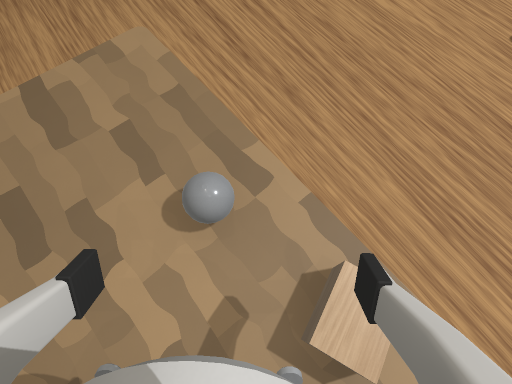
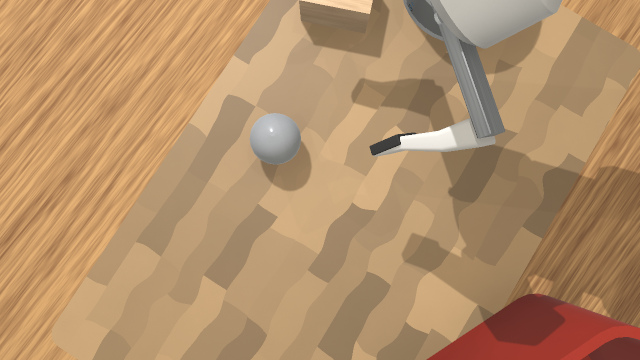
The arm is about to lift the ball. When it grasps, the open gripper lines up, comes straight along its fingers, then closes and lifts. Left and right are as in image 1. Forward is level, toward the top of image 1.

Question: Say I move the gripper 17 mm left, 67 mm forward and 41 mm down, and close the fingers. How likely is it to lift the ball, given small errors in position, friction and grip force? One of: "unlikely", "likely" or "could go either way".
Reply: could go either way

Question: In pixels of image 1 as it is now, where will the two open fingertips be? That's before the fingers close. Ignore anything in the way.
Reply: [129, 169] and [293, 172]

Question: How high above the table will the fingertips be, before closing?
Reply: 31 mm
